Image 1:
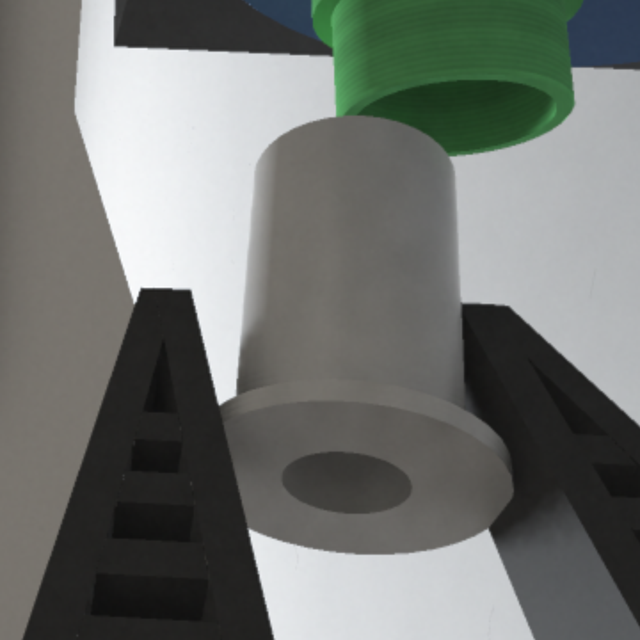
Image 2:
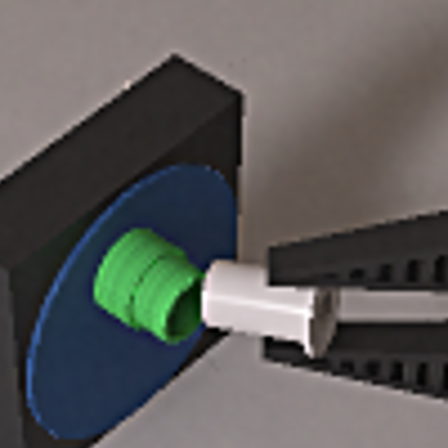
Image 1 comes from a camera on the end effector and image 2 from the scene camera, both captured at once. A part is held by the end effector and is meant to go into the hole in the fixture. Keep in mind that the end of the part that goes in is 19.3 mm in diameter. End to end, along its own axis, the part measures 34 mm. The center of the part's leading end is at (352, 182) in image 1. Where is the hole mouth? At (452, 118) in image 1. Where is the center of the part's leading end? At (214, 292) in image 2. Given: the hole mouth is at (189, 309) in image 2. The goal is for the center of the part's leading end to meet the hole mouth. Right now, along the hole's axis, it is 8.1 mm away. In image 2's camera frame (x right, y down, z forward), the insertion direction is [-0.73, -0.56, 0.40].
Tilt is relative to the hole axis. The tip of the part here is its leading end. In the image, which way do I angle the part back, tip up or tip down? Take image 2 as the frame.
Tip up
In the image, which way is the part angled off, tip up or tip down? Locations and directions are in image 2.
Tip down
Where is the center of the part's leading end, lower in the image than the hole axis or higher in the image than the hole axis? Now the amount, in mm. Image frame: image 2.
higher, 8 mm
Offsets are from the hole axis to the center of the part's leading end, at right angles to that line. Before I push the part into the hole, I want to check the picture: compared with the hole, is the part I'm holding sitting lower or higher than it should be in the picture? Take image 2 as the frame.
higher
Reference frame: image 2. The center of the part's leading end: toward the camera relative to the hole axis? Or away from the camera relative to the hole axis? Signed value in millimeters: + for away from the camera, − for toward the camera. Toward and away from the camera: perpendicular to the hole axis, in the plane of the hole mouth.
-8
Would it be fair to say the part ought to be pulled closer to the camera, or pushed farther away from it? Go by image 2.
pushed
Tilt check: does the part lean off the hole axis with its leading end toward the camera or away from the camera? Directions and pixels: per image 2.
toward
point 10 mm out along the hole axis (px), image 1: (459, 210)
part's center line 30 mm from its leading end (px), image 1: (346, 443)
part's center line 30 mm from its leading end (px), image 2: (312, 308)
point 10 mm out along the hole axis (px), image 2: (214, 326)
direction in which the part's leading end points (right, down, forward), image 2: [-0.90, -0.22, 0.37]
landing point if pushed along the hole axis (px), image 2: (193, 279)
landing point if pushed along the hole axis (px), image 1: (348, 107)
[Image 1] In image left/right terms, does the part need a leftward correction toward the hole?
No
